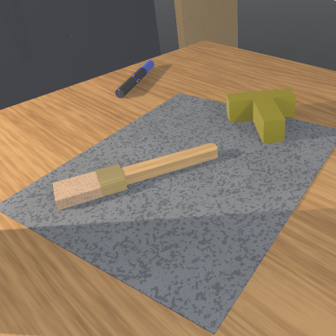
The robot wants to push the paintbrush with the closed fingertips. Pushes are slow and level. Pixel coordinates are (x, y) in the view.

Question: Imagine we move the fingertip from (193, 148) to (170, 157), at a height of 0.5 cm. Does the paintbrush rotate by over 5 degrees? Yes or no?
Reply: No
